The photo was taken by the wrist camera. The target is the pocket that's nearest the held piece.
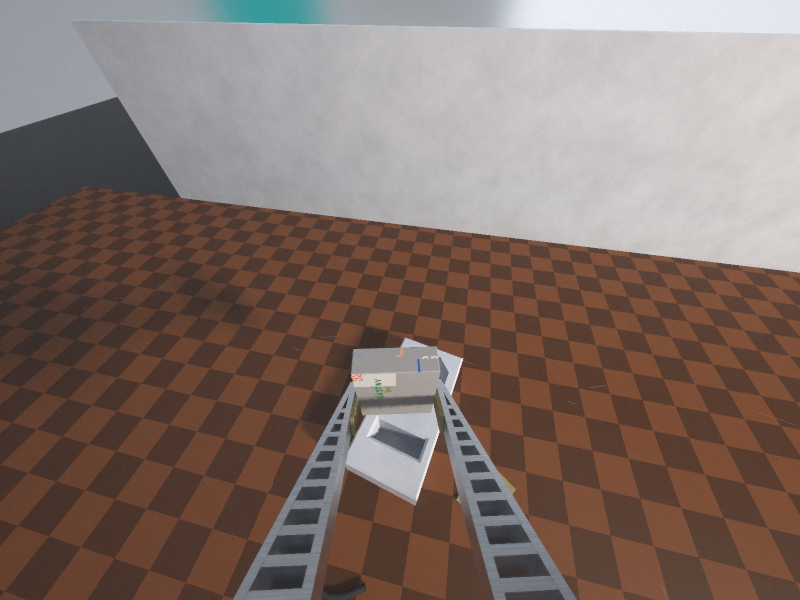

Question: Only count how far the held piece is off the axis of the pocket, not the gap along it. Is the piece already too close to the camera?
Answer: Yes
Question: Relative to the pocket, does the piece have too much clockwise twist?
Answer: No.
